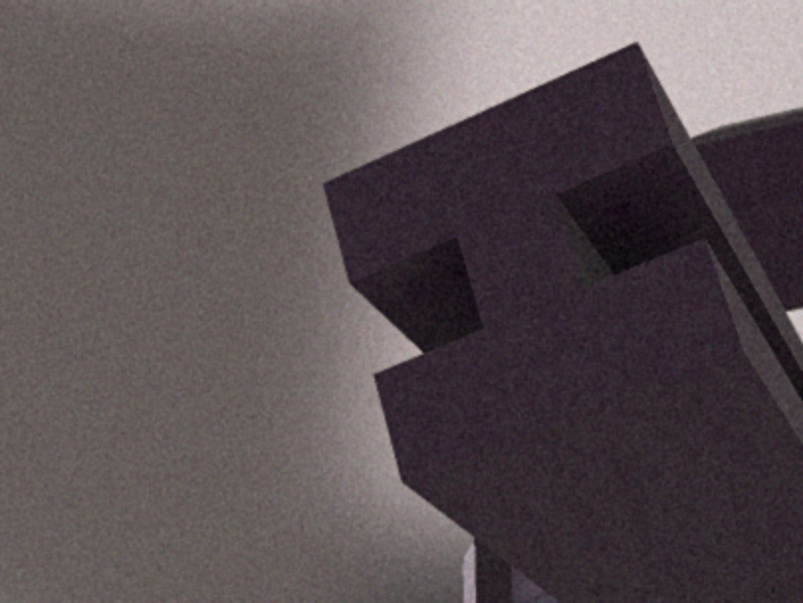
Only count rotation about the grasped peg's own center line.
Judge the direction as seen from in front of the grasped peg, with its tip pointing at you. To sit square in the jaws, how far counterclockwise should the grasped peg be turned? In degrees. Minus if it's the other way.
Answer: -14
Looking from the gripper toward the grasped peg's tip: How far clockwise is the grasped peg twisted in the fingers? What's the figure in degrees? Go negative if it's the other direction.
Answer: 14
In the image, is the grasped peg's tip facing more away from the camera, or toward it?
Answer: toward
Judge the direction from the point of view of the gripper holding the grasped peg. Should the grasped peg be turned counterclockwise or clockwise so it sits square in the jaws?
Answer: counterclockwise
